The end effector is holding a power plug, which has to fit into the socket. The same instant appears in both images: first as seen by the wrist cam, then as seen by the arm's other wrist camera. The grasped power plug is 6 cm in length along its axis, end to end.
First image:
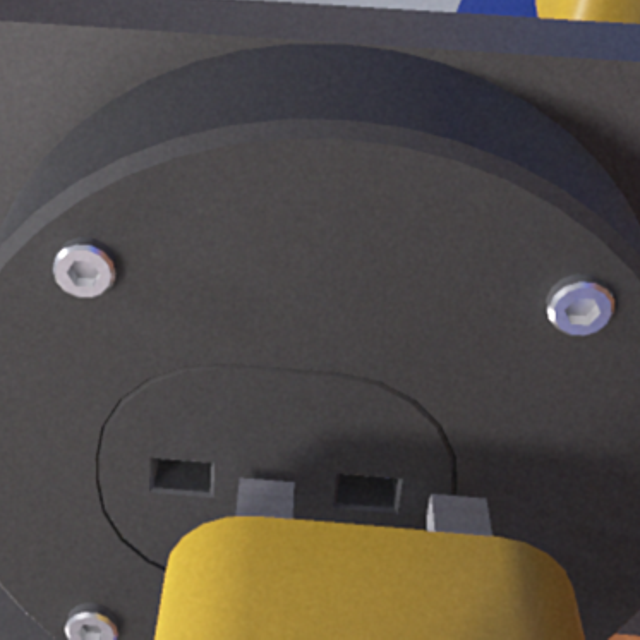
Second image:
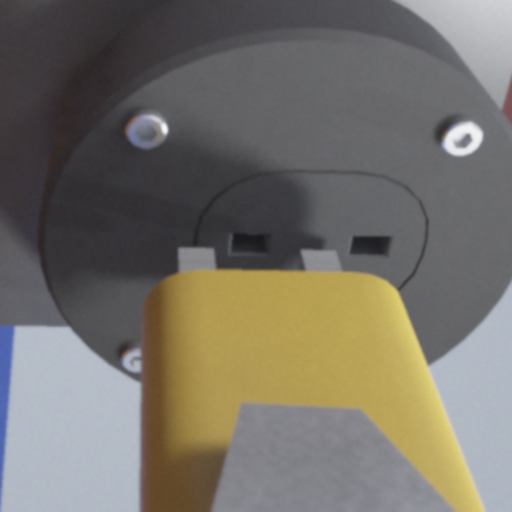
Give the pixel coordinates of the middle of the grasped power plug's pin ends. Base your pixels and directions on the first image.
(360, 498)
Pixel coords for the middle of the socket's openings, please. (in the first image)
(274, 485)
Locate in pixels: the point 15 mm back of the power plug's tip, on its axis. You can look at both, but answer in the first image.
(363, 599)
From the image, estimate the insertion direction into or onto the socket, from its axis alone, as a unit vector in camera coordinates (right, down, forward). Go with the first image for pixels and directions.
[0.08, -0.46, 0.89]
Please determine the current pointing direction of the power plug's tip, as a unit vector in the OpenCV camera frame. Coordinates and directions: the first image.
[0.08, -0.47, 0.88]
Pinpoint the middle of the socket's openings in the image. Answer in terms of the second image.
(310, 245)
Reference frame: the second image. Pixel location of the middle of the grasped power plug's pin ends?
(255, 255)
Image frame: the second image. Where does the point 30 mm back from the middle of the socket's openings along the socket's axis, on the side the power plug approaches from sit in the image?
(348, 387)
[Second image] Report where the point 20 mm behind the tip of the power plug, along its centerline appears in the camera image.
(272, 344)
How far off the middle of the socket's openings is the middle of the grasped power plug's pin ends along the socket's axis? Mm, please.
2 mm
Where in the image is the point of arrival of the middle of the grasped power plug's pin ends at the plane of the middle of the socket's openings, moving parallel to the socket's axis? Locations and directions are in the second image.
(254, 248)
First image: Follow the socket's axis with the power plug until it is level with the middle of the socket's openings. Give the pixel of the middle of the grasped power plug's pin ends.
(360, 487)
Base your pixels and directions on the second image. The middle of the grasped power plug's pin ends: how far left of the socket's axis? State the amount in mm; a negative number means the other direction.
10
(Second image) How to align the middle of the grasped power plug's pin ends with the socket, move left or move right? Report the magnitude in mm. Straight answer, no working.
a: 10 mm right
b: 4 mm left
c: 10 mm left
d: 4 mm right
a
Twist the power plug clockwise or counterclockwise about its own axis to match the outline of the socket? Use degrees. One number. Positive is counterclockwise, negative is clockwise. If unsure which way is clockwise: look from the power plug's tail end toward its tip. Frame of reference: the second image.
0
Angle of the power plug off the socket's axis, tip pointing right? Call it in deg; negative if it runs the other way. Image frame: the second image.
0
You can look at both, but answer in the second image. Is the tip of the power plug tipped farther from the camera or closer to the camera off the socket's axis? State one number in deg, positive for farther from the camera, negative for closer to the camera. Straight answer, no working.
1
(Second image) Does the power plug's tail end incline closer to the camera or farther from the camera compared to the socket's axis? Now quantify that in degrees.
1° closer
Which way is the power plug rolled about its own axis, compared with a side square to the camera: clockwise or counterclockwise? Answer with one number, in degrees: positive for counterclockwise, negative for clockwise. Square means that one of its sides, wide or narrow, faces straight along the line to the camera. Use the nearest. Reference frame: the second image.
-13
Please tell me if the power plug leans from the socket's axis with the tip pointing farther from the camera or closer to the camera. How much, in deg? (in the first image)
1° closer
